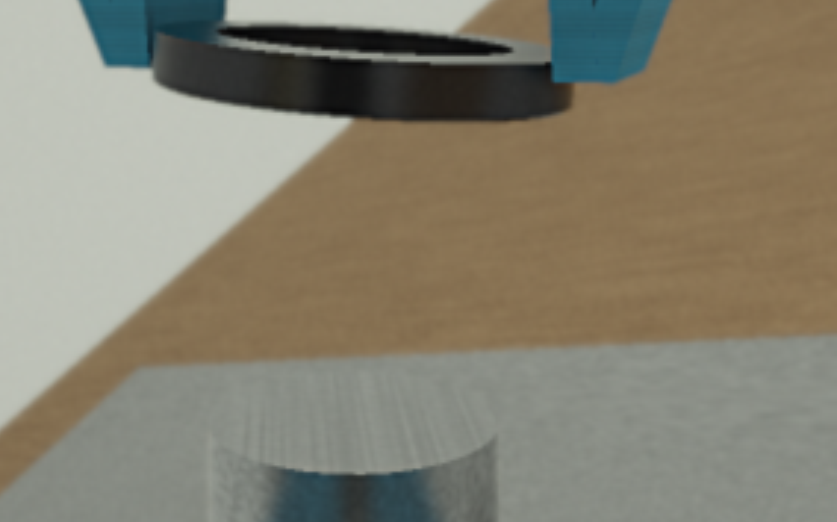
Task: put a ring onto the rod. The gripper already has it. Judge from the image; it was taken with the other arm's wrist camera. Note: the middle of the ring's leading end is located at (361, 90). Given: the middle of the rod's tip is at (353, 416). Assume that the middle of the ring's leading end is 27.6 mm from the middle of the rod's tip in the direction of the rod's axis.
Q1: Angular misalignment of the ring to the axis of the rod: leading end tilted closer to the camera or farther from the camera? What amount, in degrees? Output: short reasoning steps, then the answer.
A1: If it were straight, the ring would be seen about 85° from end-on
It's seen about 83° from end-on
Its back end leans 85 - 83 = 2° closer to the camera, so its leading end points farther from the camera
Final answer: Farther, 2°
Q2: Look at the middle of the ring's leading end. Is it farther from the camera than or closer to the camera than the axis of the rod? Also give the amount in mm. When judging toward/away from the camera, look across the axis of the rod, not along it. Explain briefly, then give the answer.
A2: Leading end at (361, 90), rod at (353, 416)
Gap along the axis ≈ 27.6 mm
Pushed straight on, it lands at (363, 415)
Its miss has a component of 1.5 px farther from the camera
Scale that way ≈ 4.1 px/mm
Offset = 1.5 / 4.1 = 0.4 mm
Final answer: Farther, 0.4 mm
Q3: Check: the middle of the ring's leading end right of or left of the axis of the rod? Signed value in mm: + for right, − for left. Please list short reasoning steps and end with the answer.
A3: Leading end at (361, 90), rod at (353, 416)
Gap along the axis ≈ 27.6 mm
Pushed straight on, it lands at (363, 415)
Its miss has a component of 9.5 px right
Scale that way ≈ 11.68 px/mm
Offset = 9.5 / 11.68 = 0.8 mm
Final answer: 0.8
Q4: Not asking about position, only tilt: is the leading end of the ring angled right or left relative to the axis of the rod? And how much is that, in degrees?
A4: Left, 4°
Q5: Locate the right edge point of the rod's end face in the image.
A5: (498, 416)
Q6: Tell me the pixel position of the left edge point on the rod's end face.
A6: (209, 416)
